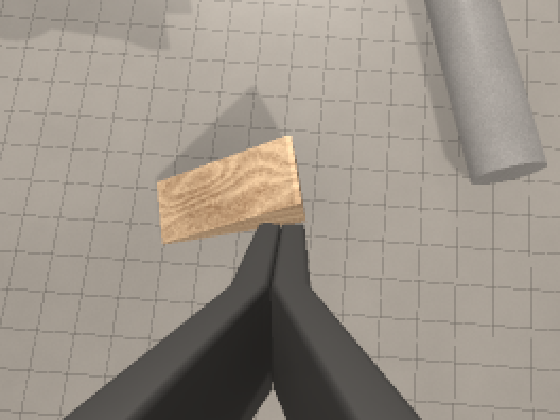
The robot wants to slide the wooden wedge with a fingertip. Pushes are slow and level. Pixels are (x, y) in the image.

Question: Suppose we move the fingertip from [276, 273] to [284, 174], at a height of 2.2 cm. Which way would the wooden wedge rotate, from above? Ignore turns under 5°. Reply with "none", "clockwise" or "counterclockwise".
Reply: counterclockwise

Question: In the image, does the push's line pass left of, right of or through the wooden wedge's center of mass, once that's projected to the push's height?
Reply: Right of it

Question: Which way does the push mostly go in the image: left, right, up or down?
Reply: up
